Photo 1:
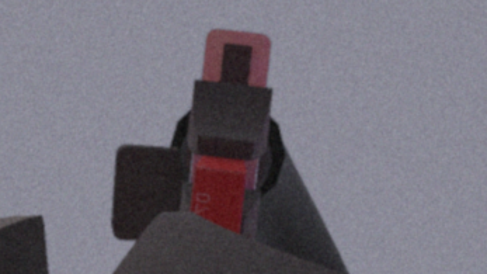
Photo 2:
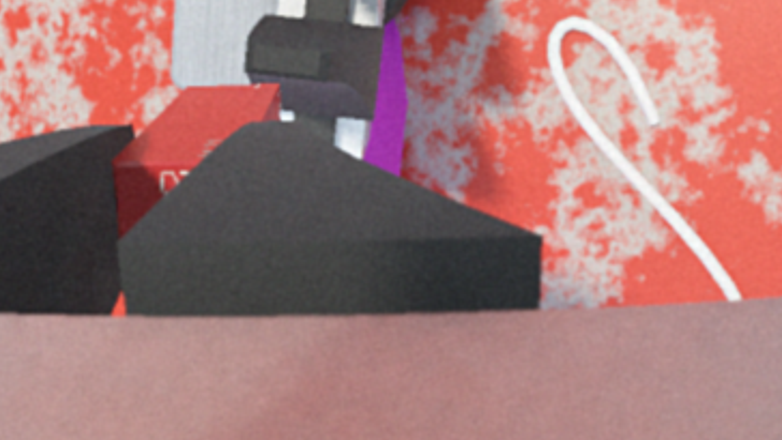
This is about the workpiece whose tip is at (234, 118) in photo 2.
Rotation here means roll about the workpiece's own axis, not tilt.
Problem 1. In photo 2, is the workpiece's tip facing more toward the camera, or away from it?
away
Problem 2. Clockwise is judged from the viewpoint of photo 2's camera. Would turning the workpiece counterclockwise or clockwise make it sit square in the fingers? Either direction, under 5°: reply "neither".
neither
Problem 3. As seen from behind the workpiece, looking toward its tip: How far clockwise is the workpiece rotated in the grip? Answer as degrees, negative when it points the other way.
0.0
